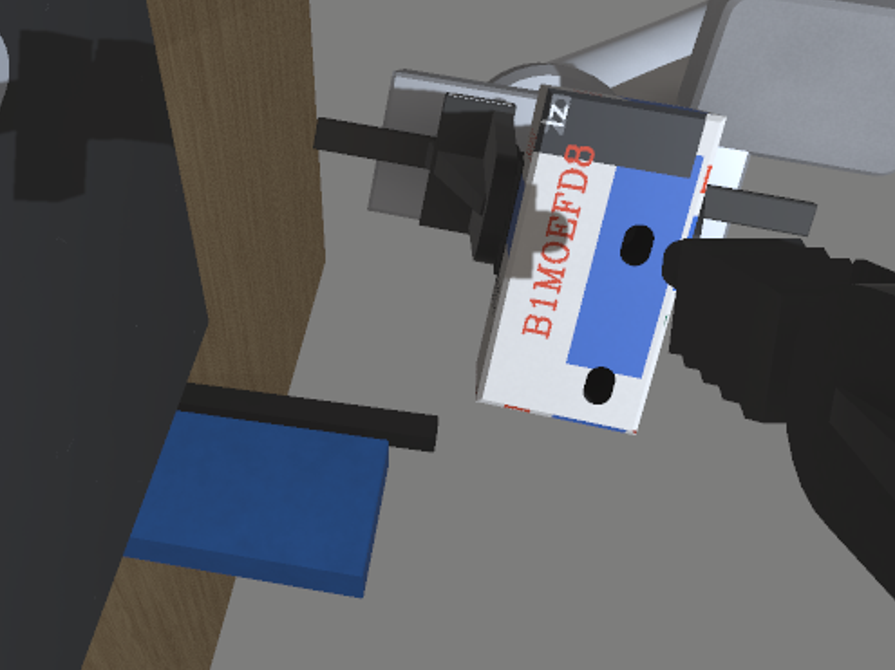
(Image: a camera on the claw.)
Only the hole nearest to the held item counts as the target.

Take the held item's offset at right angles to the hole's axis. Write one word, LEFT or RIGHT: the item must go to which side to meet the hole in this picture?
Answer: LEFT
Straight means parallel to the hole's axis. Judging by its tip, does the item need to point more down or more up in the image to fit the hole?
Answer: down
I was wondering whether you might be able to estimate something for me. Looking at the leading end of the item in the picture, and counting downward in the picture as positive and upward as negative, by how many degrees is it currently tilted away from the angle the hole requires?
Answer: -2°
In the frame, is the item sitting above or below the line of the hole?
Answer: Above
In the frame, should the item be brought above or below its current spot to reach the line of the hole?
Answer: Below
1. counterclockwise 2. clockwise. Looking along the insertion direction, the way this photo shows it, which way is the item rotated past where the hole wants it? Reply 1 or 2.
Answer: 1
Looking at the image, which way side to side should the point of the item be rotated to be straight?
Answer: Right
